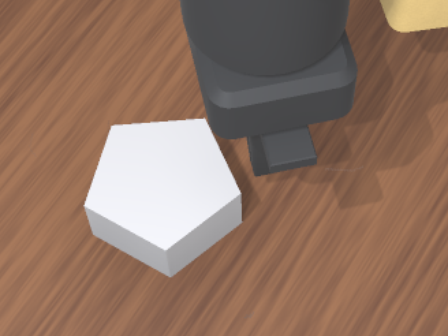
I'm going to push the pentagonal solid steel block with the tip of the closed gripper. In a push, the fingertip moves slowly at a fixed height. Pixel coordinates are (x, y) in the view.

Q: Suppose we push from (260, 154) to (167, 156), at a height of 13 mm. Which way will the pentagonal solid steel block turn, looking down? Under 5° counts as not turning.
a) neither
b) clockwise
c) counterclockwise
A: c
